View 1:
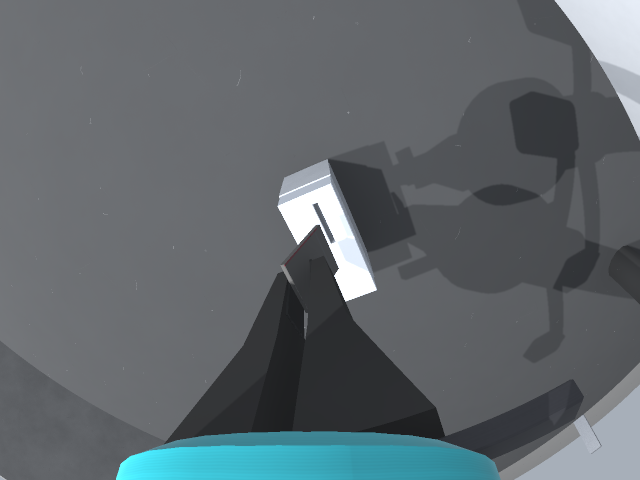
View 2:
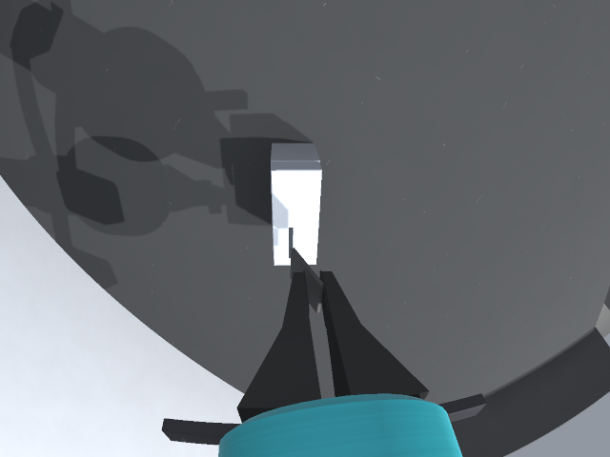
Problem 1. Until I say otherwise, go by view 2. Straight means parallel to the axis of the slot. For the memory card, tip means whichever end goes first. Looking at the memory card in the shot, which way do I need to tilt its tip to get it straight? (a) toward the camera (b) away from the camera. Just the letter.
b
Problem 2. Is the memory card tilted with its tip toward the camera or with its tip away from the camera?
It's tilted 6° with its tip toward the camera.
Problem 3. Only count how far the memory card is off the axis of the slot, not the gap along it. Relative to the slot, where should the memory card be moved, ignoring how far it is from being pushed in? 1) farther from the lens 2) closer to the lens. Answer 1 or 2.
1
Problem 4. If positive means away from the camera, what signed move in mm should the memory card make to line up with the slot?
+1.7 mm
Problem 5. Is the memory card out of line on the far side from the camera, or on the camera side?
On the camera side, 1.7 mm.
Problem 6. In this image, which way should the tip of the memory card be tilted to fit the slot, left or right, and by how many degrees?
Right, 26 degrees
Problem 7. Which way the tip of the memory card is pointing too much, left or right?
It points too much to the left.
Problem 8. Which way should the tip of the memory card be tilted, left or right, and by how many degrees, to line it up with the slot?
Right, 26 degrees
